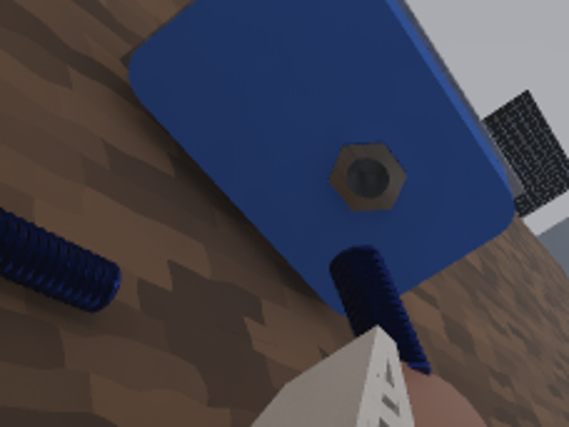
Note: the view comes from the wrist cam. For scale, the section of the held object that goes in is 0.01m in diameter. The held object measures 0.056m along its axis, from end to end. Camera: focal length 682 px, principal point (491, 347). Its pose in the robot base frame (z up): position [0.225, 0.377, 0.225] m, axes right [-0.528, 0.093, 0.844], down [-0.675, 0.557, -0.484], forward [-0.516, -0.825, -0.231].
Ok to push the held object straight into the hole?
No. Swing the held object's rear end 25° to the left and 24° nearer to the camera, pivoting on its tip. Shift the held object 6.9 mm further from the camera. Then slide it straight in.

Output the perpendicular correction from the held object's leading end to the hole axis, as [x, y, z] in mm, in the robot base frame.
[-4.7, 0.0, -5.0]

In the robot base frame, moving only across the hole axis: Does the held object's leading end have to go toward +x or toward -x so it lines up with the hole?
-x

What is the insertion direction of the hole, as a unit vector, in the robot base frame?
[0.00, -1.00, 0.00]

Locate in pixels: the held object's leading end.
(354, 261)

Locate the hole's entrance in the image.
(367, 178)

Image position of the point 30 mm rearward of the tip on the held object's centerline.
(415, 405)

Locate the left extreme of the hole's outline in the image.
(346, 174)

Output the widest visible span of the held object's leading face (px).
54 px

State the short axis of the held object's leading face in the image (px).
31 px

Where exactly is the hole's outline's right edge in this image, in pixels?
(388, 182)

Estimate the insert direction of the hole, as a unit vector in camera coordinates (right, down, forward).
[-0.09, -0.56, 0.83]

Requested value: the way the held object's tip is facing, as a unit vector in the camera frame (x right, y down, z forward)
[-0.40, -0.82, 0.40]

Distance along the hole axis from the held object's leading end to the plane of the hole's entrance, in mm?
60.4 mm

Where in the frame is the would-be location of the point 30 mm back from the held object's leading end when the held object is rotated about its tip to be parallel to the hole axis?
(339, 357)

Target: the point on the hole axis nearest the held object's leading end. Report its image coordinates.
(349, 294)

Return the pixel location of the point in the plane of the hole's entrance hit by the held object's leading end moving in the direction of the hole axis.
(372, 152)

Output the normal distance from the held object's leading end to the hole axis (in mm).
6.9 mm
